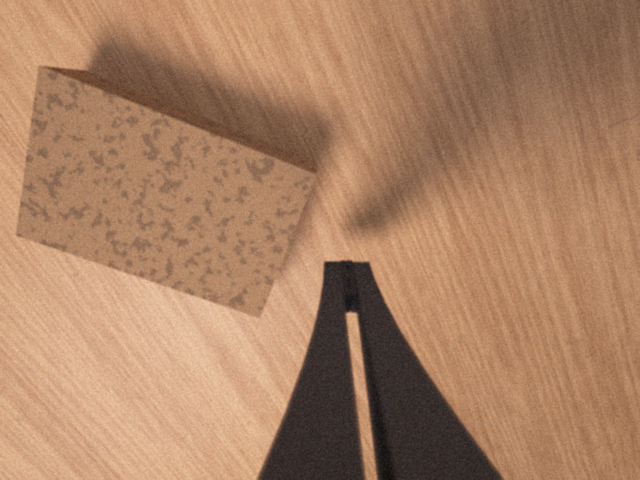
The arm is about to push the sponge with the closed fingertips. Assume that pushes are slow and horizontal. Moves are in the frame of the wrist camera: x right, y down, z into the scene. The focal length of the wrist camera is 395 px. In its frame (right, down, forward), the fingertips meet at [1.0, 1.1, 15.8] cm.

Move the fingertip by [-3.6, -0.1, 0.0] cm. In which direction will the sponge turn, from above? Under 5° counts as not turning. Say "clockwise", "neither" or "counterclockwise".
clockwise

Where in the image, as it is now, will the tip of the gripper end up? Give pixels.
[257, 266]

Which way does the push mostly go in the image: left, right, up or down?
left

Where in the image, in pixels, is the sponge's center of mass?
[174, 197]

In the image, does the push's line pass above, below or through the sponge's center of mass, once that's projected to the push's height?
Below it

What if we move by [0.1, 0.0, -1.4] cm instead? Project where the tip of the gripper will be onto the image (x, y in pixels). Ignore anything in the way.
[352, 270]
